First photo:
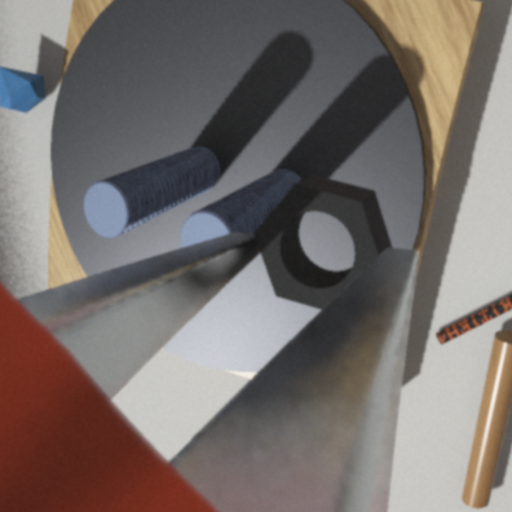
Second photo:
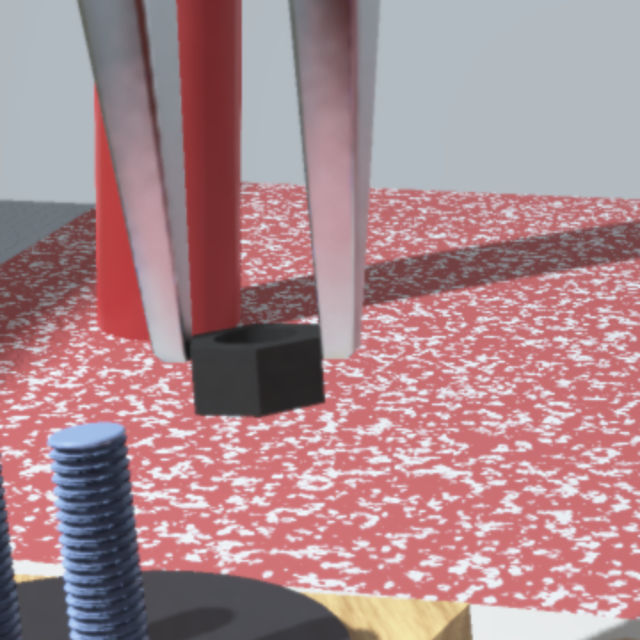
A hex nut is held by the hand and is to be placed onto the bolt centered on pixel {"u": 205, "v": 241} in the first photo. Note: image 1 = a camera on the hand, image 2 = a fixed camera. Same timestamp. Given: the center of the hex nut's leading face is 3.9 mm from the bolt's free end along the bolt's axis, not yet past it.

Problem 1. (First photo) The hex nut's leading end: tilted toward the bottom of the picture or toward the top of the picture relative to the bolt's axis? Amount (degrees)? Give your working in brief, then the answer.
Leading end at [333, 235]
10 mm back along its center line: [321, 246]
If it were straight, that would be at [320, 247]
The difference has a component of 1.6 px toward the top of the picture
At about 4.44 px/mm, that's 1.6 / 4.44 = 0.4 mm
Its back end leans asin(0.4 / 10) = 2° that way, so its leading end points toward the bottom of the picture
Final answer: 2 degrees down
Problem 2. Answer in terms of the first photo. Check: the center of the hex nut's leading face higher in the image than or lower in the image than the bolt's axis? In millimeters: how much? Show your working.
Leading end at [333, 235], bolt at [205, 241]
Gap along the axis ≈ 3.9 mm
Pushed straight on, it lands at [338, 231]
Its miss has a component of 10.6 px toward the top of the picture
Scale that way ≈ 4.0 px/mm
Offset = 10.6 / 4.0 = 2.6 mm
Final answer: 2.6 mm higher
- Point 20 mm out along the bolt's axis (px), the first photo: [167, 266]
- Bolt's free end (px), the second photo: [86, 432]
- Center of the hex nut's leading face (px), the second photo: [260, 401]
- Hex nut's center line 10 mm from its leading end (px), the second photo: [257, 353]
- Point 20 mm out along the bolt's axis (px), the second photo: [76, 336]
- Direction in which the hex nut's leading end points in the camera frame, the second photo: [0.05, 0.99, 0.09]
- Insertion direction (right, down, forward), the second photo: [0.07, 0.99, 0.13]
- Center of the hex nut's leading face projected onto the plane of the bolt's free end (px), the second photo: [262, 419]
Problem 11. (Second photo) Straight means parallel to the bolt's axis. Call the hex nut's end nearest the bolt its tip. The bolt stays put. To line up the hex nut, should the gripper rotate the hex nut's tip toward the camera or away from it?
Rotate the tip 2° away from the camera.
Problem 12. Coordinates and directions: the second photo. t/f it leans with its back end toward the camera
false
